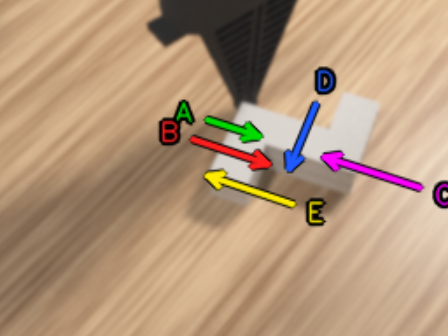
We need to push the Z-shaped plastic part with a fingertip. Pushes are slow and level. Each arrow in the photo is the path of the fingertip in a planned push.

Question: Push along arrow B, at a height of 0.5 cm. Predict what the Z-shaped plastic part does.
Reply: It slides, and turns counterclockwise by about 5° (seen from above).
